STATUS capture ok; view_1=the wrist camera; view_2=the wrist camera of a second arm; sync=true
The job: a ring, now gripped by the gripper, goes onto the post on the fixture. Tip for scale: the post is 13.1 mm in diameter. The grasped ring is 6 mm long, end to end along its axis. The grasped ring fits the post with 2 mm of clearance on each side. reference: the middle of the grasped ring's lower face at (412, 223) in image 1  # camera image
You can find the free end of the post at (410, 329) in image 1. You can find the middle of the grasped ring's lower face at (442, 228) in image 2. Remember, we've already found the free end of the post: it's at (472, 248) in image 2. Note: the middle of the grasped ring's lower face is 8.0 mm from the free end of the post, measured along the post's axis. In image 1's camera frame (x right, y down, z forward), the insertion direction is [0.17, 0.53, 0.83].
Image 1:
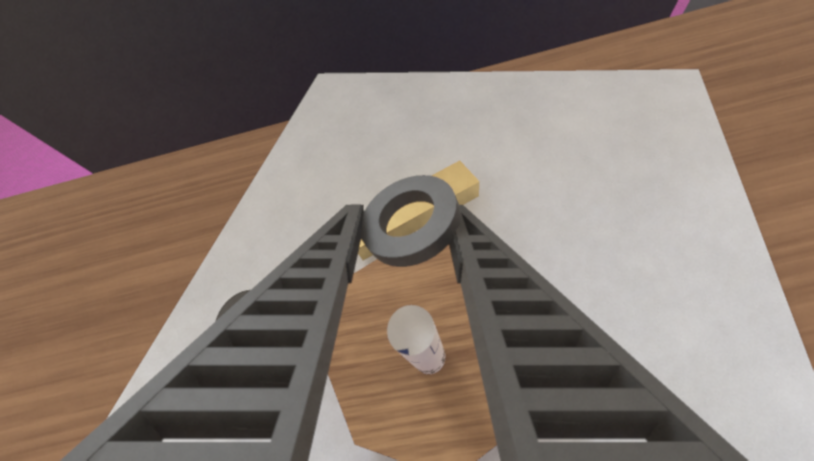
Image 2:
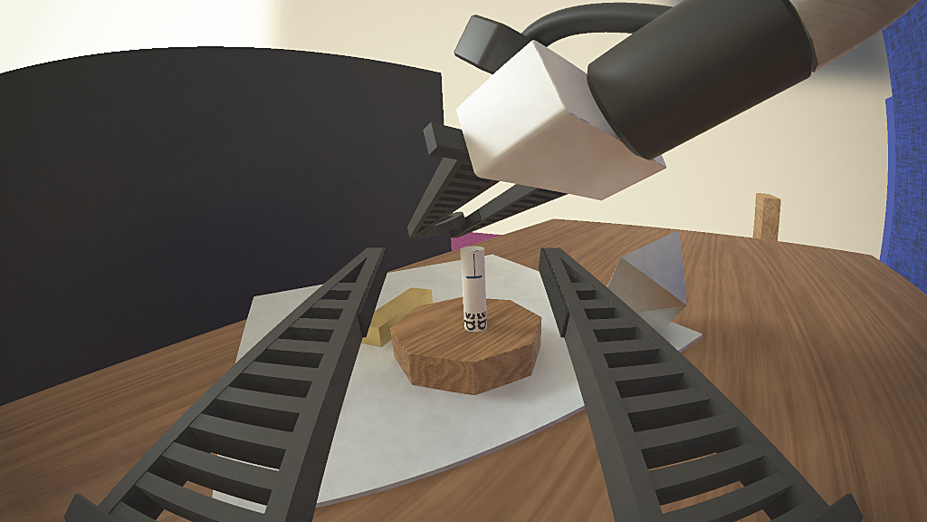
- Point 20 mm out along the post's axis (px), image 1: (396, 308)
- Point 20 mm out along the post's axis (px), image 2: (470, 212)
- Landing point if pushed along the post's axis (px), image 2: (443, 241)
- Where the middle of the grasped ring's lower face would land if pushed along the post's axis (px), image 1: (416, 236)

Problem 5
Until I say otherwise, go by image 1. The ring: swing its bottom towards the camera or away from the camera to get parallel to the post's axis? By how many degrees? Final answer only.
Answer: 12.3° away

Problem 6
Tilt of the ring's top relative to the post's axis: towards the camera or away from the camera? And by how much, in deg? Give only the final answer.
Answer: 12.3° away

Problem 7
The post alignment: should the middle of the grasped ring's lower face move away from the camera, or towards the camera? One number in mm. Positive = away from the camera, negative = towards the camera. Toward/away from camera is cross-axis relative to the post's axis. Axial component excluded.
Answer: -26.1

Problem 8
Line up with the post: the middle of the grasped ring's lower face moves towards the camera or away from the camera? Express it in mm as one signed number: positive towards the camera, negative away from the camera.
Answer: +26.1
